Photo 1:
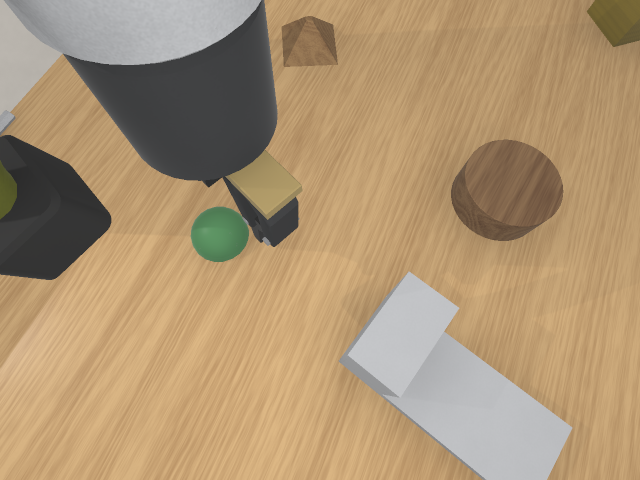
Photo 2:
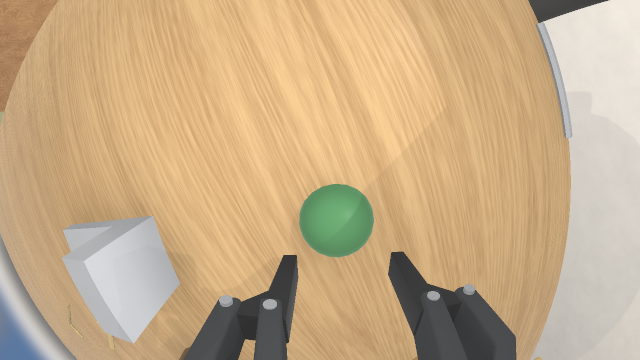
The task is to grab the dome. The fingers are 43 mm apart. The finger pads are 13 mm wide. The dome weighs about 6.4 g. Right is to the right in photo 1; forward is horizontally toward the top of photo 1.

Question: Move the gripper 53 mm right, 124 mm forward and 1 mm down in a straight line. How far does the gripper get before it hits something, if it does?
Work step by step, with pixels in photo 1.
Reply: Path of the gripper's tip: (239, 204) to (326, 50)
Height above the table: 9 mm to 8 mm
After 108 mm, a finger hits the pyramid at (292, 49).
Answer: About 108 mm
